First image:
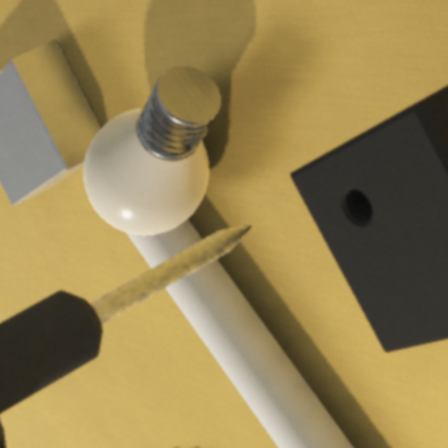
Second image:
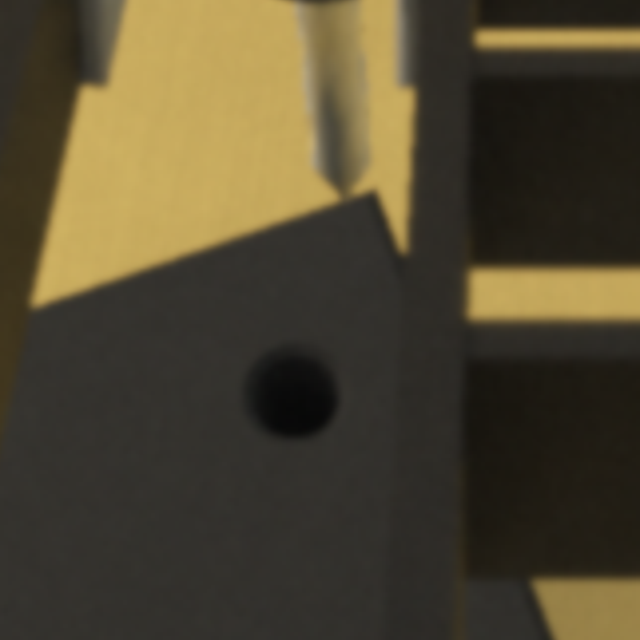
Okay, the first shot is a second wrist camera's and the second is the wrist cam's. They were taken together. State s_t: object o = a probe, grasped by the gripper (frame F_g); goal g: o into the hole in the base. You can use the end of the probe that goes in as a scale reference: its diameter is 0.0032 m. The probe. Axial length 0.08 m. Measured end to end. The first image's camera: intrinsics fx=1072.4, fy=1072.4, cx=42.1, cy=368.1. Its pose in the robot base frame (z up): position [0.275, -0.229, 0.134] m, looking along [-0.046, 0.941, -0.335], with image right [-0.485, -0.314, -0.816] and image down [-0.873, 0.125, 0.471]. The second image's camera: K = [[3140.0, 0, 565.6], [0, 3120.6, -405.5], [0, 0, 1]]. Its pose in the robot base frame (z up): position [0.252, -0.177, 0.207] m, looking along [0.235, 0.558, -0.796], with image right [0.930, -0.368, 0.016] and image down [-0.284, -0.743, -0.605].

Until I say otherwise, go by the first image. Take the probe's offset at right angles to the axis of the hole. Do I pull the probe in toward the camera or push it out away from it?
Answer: Pull it in toward the camera, 3.5 mm.
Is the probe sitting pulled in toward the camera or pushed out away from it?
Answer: Pushed out away from the camera, 3.5 mm.
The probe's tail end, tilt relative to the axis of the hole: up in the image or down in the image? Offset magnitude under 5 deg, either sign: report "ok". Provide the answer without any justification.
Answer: ok
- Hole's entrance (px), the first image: [356, 207]
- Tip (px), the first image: [250, 226]
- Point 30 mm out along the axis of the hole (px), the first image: [188, 305]
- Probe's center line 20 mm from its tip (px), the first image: [135, 291]
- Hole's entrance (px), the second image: [295, 393]
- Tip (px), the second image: [345, 197]
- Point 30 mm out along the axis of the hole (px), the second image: [263, 147]
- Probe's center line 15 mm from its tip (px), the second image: [333, 62]
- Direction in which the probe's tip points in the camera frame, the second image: [-0.02, 0.61, 0.80]
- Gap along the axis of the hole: 13.9 mm
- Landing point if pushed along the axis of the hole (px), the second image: [355, 306]
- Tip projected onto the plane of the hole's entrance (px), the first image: [324, 184]
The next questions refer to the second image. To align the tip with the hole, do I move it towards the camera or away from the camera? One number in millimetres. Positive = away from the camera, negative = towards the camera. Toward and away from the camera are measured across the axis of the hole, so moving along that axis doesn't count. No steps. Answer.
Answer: -4.8
